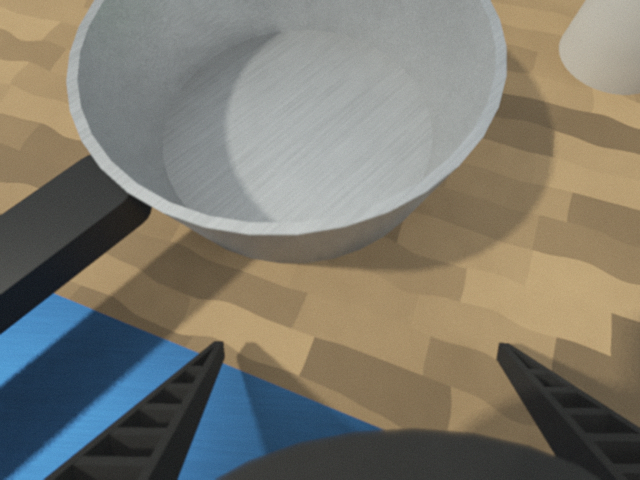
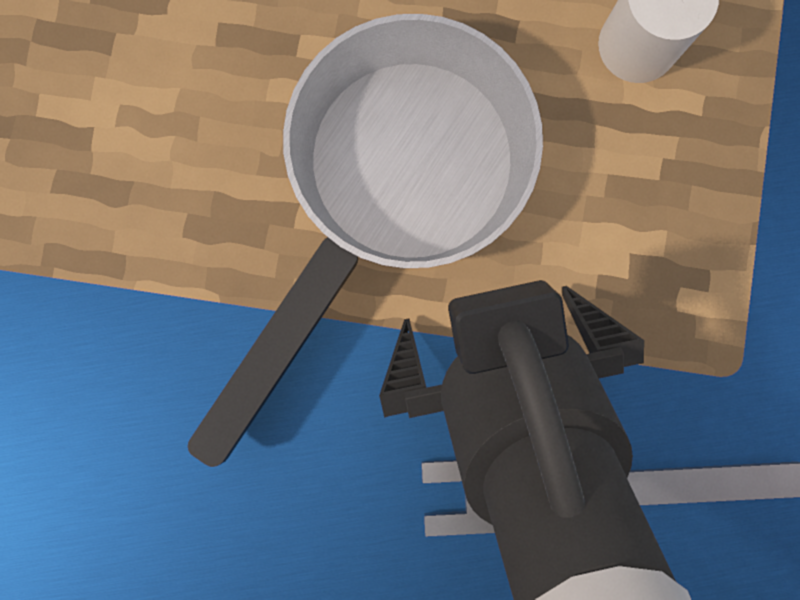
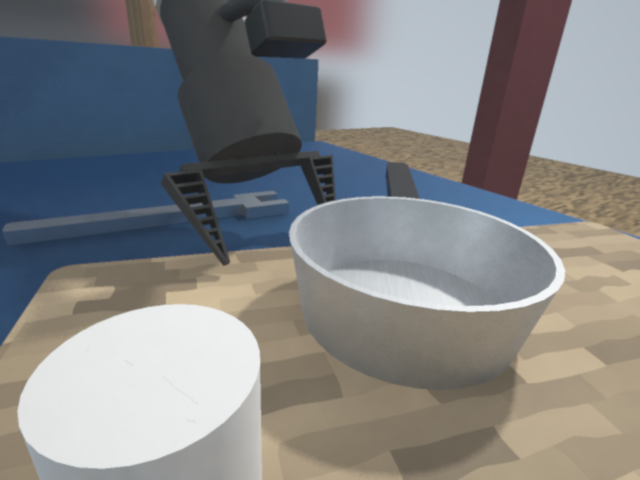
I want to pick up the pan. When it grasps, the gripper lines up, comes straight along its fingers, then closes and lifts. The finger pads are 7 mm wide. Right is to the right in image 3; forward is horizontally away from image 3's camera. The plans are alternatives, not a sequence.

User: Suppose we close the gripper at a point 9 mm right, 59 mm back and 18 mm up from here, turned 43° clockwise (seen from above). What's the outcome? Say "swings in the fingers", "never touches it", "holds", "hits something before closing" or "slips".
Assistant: swings in the fingers

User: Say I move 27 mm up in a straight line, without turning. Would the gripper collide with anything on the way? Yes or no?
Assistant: No

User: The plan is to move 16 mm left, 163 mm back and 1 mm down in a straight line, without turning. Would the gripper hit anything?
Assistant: Yes.
